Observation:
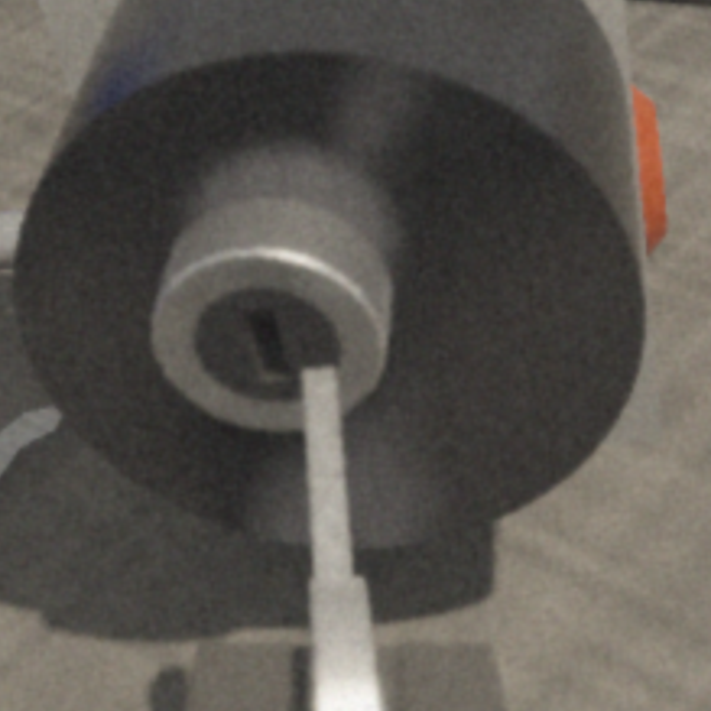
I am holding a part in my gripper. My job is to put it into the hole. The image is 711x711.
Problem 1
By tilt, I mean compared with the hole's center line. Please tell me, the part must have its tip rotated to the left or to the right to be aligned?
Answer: To the right.
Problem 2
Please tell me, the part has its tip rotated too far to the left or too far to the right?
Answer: Too far to the left.
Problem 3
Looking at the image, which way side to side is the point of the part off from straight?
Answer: Left
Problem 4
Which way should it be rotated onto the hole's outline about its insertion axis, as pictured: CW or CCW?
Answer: CCW
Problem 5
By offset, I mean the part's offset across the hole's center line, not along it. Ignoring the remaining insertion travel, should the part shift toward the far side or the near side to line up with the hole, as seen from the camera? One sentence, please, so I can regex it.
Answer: It should shift toward the far side.
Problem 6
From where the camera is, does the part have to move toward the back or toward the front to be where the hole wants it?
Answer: back
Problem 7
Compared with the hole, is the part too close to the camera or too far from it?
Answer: Too close
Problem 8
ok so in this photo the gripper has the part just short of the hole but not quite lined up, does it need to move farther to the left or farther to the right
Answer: farther to the left
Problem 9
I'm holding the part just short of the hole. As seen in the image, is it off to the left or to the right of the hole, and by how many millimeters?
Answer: To the right, 5 mm
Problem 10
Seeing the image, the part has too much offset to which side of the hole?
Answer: The right
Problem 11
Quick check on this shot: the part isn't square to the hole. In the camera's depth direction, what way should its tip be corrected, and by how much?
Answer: Toward the camera, 2.9°
